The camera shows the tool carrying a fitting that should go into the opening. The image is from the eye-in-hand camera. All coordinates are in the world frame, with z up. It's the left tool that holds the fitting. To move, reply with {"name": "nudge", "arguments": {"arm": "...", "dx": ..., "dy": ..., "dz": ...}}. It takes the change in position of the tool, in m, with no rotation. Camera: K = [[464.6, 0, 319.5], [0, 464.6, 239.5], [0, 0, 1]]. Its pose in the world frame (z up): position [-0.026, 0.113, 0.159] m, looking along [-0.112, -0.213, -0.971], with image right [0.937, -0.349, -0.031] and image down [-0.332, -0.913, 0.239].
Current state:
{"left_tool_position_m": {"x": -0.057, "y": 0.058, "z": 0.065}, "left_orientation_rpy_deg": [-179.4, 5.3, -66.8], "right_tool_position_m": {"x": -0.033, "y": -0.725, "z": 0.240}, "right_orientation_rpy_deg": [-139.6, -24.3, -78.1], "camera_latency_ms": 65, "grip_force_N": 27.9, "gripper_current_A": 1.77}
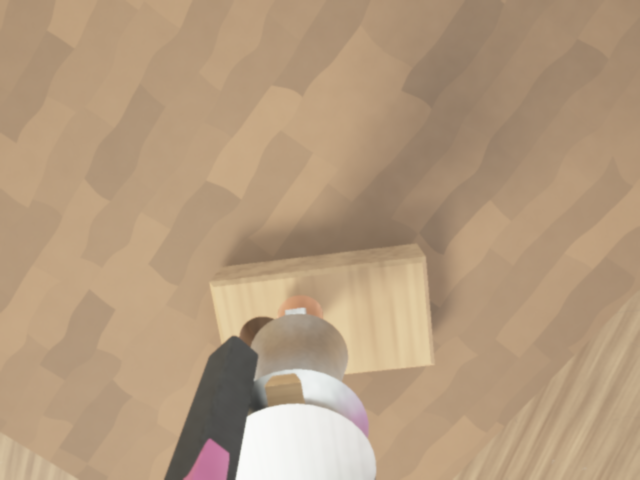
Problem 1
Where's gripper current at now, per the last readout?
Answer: 1.77 A
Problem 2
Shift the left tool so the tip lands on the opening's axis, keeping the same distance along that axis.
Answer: {"name": "nudge", "arguments": {"arm": "left", "dx": -0.015, "dy": -0.006, "dz": 0.000}}
